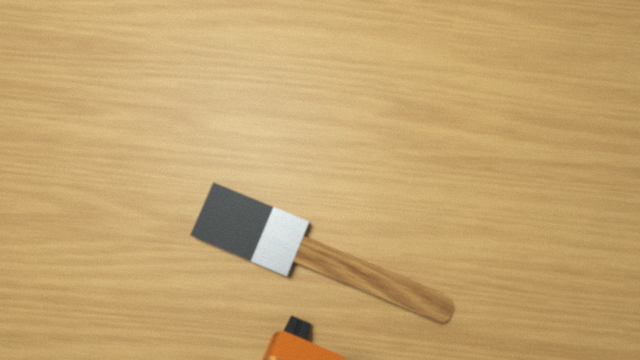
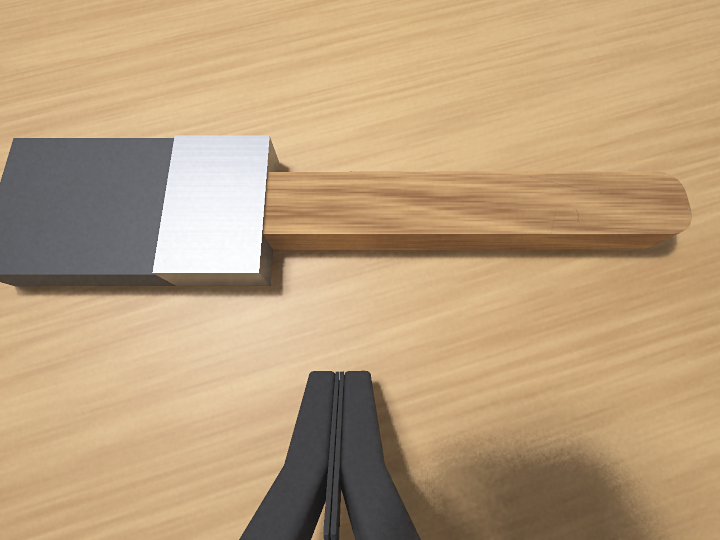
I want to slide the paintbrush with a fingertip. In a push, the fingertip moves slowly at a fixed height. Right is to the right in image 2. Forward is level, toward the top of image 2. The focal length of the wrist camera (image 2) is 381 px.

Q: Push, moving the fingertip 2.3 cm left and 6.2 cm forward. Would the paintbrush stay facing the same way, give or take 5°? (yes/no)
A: yes
